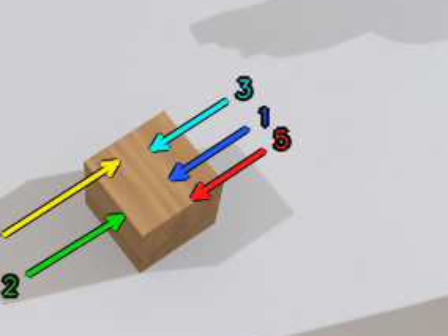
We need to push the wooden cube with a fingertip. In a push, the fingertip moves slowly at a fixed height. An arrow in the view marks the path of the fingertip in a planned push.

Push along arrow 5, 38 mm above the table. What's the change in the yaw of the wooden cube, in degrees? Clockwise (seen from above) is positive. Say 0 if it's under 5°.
34
